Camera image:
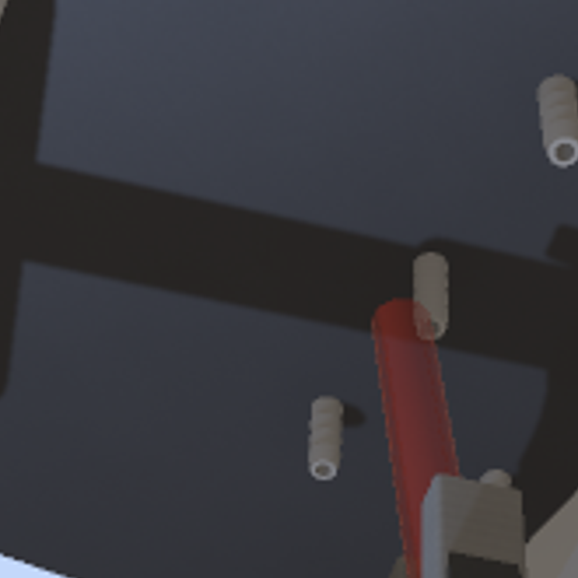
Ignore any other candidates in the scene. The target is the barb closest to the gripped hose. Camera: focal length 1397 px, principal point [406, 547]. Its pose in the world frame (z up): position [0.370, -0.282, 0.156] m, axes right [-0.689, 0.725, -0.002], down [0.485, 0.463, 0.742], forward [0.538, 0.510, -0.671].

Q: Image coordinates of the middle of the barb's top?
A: [431, 328]
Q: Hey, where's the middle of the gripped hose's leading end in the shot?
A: [400, 320]
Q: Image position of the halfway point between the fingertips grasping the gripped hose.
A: [452, 536]
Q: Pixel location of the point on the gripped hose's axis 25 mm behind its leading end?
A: [424, 462]
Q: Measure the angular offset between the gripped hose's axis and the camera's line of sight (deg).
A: 39 degrees
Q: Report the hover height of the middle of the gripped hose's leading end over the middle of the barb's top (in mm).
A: 2 mm
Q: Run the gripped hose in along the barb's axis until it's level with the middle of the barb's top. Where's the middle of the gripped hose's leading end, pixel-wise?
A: [400, 309]
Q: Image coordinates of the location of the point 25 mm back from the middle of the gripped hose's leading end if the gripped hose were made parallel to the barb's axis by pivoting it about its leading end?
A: [399, 464]
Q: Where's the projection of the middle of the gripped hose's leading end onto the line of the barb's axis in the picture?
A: [431, 339]
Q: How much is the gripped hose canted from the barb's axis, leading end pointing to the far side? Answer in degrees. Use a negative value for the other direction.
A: 0
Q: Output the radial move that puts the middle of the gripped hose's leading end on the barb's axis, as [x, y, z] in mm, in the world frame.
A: [-0.5, 4.8, 0.0]
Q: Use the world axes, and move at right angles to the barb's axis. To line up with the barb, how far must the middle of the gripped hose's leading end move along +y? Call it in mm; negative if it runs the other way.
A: 5
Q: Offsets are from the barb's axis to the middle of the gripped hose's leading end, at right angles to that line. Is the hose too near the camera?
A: Yes
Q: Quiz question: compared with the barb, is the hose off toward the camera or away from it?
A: Toward it
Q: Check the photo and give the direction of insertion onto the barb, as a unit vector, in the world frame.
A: [0.00, 0.00, -1.00]
